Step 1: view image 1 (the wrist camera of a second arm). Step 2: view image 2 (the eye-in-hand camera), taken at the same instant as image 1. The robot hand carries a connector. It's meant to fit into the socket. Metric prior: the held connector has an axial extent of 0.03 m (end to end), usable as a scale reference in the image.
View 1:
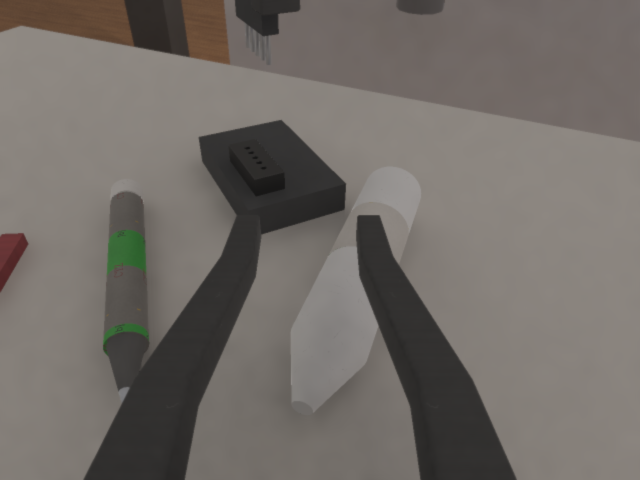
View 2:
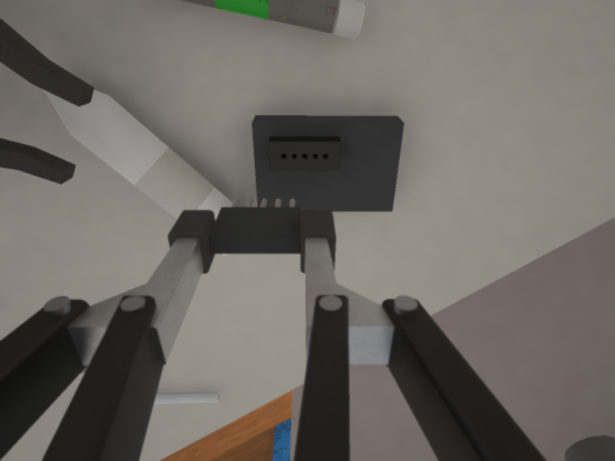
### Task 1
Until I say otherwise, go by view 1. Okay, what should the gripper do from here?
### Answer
Move the connector 4.2 mm to the left and 14.1 mm away from the viewer. Then push it straight in.
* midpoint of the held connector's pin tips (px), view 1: [258, 55]
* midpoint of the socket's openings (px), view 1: [255, 157]
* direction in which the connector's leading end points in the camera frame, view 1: [-0.02, 0.77, 0.64]
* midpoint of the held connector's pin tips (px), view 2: [264, 200]
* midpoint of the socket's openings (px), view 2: [304, 156]
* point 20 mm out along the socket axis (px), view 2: [304, 171]
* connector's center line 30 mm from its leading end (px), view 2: [255, 245]
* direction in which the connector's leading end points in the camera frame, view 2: [-0.01, -0.50, 0.87]
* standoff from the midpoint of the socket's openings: 51.7 mm
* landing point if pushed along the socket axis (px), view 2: [274, 154]
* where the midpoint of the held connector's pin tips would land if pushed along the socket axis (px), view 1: [265, 172]
